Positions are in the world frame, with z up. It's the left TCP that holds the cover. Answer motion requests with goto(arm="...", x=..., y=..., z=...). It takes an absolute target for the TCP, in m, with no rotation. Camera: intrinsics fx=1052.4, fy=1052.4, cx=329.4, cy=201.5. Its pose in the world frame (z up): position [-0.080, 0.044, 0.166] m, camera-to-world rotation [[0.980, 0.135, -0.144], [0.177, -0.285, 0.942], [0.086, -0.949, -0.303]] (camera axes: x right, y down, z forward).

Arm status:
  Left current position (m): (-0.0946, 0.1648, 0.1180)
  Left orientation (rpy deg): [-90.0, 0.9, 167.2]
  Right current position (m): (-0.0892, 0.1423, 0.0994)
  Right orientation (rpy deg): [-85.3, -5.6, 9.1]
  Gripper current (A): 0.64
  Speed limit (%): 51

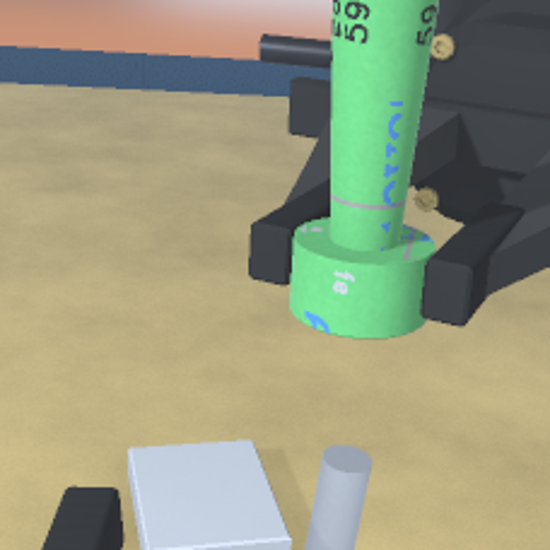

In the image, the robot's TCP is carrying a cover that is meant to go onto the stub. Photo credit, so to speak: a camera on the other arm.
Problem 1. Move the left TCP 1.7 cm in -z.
goto(arm="left", x=-0.0946, y=0.1648, z=0.1010)
